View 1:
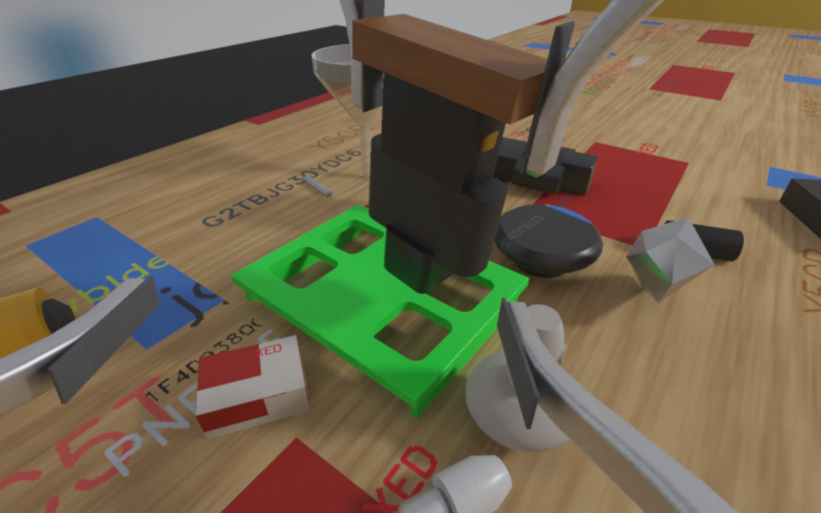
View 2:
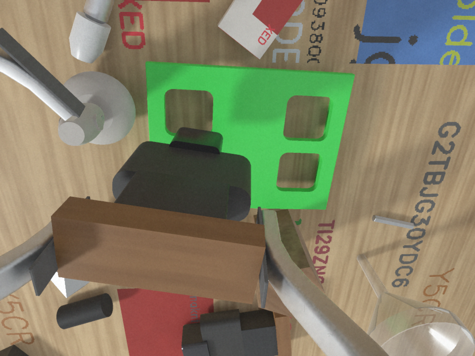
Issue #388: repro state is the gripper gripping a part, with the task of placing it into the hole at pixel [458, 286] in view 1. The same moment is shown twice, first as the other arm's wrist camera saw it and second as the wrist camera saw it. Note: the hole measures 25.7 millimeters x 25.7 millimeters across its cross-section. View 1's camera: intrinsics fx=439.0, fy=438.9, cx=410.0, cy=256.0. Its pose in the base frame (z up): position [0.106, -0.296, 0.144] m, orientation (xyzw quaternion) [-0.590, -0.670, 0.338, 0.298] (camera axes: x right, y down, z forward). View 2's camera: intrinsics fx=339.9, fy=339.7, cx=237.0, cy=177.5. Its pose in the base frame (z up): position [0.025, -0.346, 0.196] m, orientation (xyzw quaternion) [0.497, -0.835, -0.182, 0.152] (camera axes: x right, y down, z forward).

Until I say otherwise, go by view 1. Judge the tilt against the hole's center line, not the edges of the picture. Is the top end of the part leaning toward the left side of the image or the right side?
Right side
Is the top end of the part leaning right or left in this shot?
Right.
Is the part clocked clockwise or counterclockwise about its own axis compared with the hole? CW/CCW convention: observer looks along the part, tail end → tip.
Clockwise
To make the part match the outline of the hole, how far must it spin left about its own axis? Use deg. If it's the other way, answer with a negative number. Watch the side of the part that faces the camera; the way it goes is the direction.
-5
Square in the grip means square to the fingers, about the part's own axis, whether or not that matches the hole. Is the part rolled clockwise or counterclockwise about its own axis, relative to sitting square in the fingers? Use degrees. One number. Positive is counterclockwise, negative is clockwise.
-5
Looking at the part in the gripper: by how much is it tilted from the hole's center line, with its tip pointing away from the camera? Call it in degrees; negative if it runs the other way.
+3
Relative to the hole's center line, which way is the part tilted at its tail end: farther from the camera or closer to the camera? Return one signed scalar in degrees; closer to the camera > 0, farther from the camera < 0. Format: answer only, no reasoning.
+3
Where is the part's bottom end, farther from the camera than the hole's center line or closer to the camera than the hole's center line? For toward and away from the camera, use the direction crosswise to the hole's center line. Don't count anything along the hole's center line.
Closer
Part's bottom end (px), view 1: [420, 269]
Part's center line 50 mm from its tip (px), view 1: [436, 154]
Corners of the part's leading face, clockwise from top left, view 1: [381, 267], [418, 245], [457, 271], [422, 296]
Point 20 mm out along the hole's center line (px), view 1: [461, 250]
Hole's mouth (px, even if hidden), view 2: [188, 169]
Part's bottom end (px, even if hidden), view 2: [198, 150]
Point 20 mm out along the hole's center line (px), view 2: [186, 186]
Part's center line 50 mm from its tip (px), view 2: [180, 201]
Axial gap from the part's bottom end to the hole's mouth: 20 mm
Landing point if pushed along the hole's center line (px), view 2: [199, 136]
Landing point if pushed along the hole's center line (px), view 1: [419, 305]
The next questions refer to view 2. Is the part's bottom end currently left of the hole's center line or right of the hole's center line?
Right
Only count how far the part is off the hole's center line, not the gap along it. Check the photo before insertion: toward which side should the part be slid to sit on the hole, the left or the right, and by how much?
The left, 4 mm
